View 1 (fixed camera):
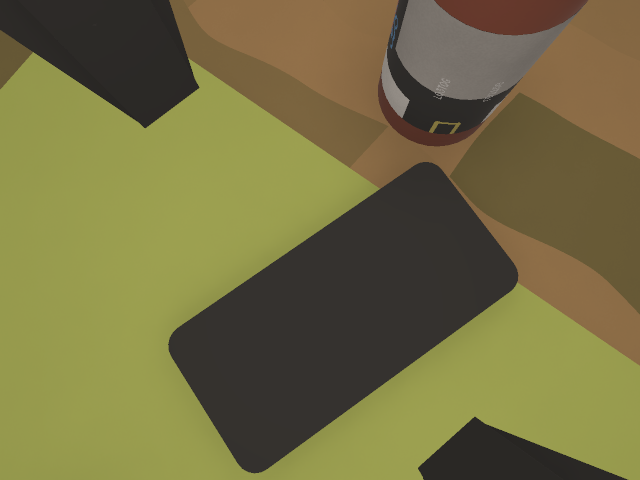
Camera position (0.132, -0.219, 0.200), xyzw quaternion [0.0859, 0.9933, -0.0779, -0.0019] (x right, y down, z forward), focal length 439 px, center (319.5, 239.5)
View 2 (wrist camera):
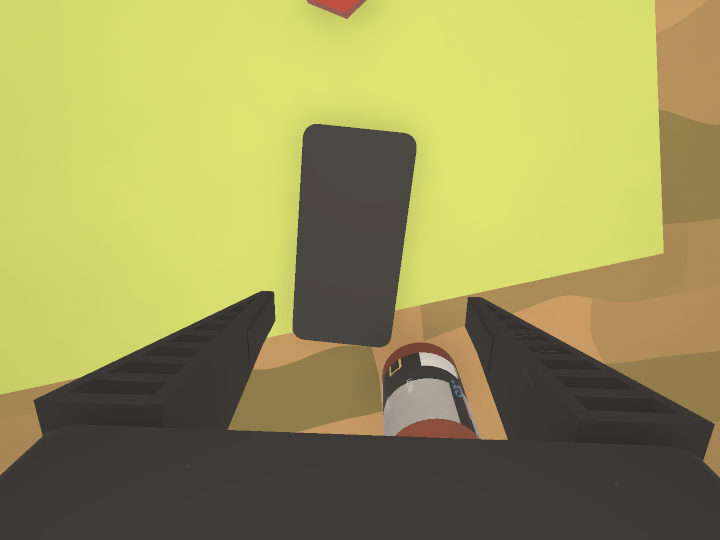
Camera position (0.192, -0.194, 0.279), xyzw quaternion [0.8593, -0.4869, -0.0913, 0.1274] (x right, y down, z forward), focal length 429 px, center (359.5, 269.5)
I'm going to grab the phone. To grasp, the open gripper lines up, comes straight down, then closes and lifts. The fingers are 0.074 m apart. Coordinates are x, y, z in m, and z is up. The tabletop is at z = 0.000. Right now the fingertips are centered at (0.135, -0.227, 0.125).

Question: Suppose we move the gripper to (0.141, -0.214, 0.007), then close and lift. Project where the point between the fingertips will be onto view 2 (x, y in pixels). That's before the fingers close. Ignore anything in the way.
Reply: (359, 219)

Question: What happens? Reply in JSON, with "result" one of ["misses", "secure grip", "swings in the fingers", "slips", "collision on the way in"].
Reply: {"result": "collision on the way in"}

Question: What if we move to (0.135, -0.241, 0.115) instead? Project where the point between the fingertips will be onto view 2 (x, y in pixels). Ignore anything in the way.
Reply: (400, 316)

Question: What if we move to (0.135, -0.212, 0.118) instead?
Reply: (339, 284)

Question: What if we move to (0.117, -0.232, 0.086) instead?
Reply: (361, 310)

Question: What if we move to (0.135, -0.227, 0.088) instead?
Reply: (370, 277)

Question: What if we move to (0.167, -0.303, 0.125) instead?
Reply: (582, 338)

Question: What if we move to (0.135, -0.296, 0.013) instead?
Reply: (462, 291)

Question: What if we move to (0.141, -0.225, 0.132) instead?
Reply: (375, 300)

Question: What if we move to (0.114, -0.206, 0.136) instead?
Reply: (294, 337)
